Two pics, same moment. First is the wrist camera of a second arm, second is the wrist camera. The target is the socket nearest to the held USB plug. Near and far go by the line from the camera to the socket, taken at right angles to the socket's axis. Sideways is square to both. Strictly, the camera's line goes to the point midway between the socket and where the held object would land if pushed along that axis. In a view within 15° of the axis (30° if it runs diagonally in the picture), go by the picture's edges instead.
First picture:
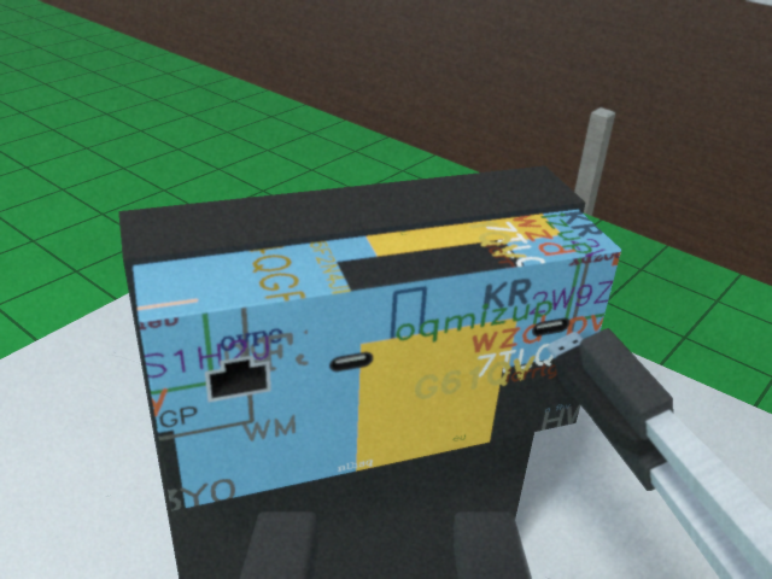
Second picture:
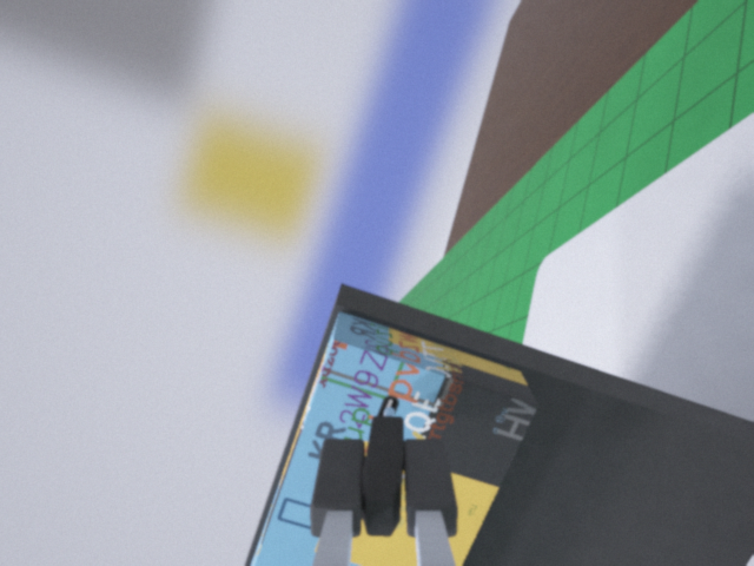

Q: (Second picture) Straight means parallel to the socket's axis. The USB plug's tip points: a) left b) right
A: b
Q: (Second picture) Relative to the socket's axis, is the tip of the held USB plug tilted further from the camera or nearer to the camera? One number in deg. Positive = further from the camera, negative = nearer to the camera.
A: 1
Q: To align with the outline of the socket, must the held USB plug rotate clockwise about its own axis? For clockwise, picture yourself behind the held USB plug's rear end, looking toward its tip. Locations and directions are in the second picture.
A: Yes
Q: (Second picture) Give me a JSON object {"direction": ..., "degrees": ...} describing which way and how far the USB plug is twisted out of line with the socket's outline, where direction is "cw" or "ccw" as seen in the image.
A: {"direction": "ccw", "degrees": 19}
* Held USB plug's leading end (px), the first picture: (562, 341)
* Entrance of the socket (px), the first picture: (550, 327)
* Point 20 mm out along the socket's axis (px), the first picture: (594, 380)
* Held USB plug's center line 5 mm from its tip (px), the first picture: (572, 352)
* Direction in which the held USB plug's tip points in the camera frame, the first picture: [-0.32, -0.50, 0.81]
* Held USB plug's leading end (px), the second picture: (389, 422)
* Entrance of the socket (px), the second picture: (386, 412)
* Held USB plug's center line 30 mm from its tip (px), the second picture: (381, 498)
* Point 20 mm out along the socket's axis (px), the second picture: (387, 458)
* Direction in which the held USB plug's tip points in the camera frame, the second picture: [0.06, -0.25, 0.97]
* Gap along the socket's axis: 5.0 mm
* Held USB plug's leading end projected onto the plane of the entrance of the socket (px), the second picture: (389, 411)
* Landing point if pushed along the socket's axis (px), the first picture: (551, 328)
